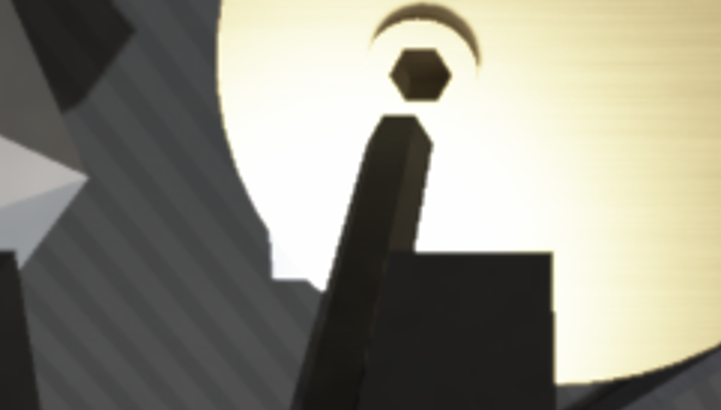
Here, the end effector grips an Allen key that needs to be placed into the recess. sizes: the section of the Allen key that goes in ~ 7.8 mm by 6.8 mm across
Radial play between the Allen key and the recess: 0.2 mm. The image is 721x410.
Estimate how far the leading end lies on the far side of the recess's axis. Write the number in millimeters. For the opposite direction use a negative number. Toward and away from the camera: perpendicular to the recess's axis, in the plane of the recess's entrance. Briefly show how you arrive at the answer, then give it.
Leading end at (400, 141), recess at (420, 75)
Gap along the axis ≈ 21.3 mm
Pushed straight in, it lands at (414, 80)
Its miss has a component of 6.3 px away from the camera
Scale that way ≈ 7.71 px/mm
Offset = 6.3 / 7.71 = 0.8 mm
Final answer: 0.8
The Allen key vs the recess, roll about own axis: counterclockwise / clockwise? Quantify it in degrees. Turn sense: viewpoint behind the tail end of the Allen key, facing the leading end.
0 degrees
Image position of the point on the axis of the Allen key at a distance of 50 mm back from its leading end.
(354, 342)
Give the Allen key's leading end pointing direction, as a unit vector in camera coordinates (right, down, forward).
[0.00, -0.45, 0.89]
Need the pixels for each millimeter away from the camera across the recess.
7.7
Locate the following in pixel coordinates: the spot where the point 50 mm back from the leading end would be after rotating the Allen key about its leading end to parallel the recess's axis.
(354, 349)
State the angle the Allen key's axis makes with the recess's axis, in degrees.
1 degree
